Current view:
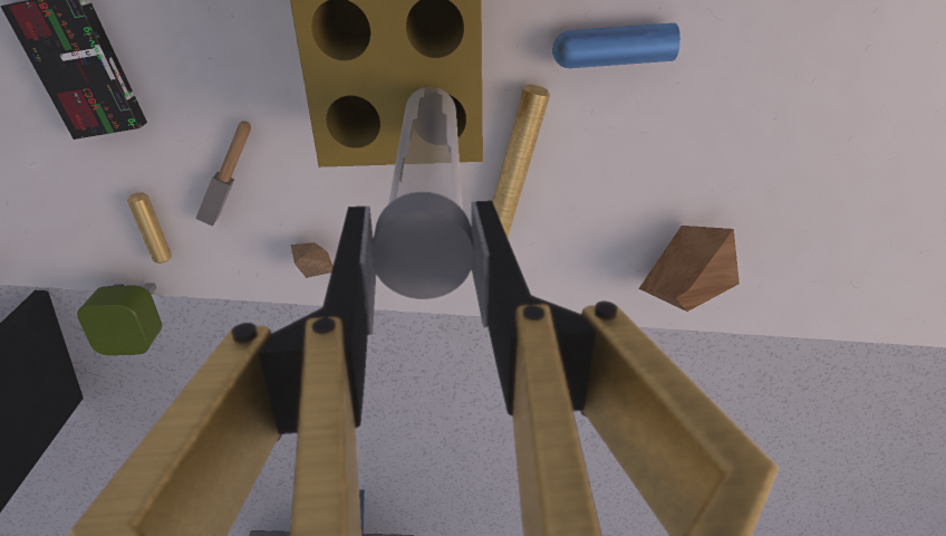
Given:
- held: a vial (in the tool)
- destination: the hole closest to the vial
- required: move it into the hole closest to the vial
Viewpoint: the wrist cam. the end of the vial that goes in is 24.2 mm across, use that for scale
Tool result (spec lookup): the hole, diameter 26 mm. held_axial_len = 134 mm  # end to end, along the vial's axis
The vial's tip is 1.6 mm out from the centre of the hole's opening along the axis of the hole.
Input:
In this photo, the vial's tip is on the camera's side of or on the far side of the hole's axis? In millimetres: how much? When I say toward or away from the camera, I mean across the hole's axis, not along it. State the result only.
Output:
4.1 mm to the camera's side
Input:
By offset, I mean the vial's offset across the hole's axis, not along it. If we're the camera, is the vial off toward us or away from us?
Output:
toward us
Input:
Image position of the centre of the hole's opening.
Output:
(439, 119)
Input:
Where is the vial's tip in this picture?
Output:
(430, 111)
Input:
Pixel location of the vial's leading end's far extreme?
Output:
(430, 133)
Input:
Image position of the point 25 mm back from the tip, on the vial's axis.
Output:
(429, 129)
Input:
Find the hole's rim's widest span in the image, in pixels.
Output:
54
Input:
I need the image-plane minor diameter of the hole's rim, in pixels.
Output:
52
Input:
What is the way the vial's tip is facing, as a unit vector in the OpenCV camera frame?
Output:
[-0.04, -0.53, 0.84]
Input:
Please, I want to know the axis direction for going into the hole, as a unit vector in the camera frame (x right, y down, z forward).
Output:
[-0.04, -0.53, 0.84]
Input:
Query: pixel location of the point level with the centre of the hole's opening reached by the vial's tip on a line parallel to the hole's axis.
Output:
(430, 110)
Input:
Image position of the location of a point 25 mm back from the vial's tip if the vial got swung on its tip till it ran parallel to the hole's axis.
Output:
(429, 129)
